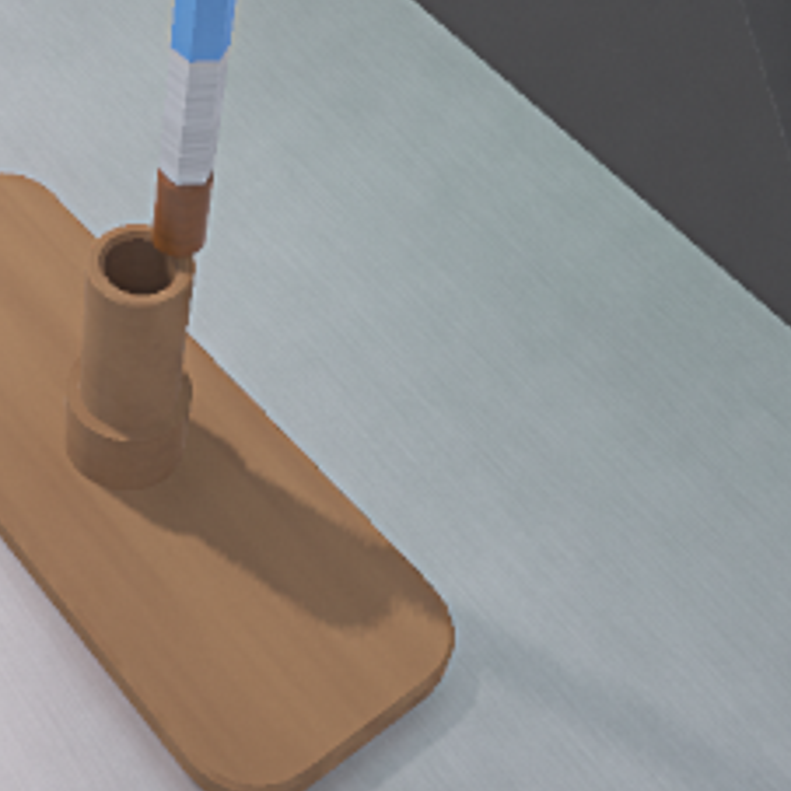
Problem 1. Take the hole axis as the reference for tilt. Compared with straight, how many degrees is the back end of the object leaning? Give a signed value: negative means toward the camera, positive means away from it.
+5.1°

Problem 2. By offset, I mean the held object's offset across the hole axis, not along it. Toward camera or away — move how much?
4 mm toward the camera.

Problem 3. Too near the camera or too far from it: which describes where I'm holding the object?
Too far from it.

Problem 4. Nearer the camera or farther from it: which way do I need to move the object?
Nearer the camera.

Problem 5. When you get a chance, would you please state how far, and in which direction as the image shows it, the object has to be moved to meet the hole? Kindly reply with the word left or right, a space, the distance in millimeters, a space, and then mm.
left 5 mm

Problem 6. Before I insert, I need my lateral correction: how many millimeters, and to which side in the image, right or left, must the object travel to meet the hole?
5 mm, left
